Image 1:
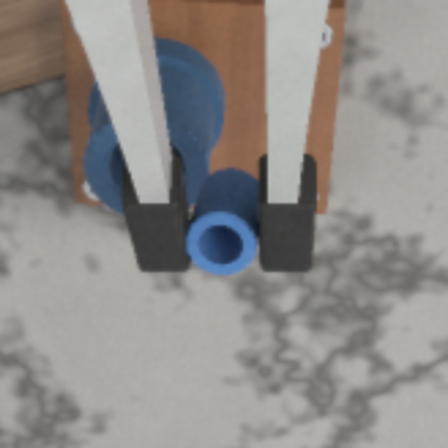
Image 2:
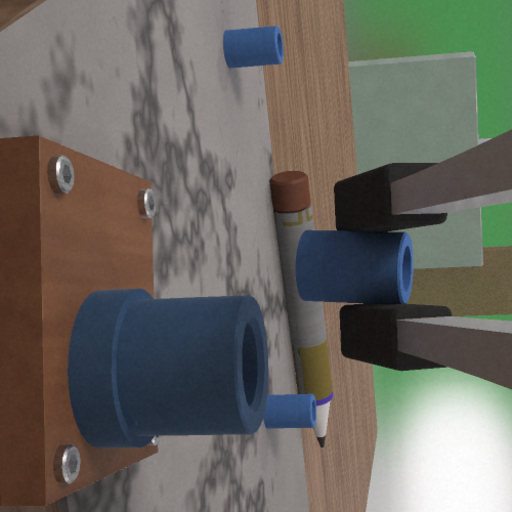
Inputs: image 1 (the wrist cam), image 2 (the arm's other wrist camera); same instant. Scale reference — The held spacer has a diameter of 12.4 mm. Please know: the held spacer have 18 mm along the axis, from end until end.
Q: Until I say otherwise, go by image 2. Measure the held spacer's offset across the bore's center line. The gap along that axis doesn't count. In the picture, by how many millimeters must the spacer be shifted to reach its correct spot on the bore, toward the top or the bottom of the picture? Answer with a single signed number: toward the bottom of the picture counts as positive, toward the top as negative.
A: +17 mm
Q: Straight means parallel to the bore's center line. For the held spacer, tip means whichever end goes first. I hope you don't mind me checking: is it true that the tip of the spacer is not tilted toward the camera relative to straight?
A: Yes
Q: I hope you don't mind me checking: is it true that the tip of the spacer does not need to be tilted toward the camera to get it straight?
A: No
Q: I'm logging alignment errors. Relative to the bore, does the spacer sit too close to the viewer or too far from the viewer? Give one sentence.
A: It sits too close to the viewer.
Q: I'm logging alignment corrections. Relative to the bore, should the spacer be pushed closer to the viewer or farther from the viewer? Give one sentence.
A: It should be pushed farther from the viewer.
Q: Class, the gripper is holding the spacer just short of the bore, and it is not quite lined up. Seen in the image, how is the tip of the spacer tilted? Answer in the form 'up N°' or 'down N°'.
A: up 5°
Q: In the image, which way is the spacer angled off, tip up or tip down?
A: Tip up
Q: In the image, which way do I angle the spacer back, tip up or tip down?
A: Tip down
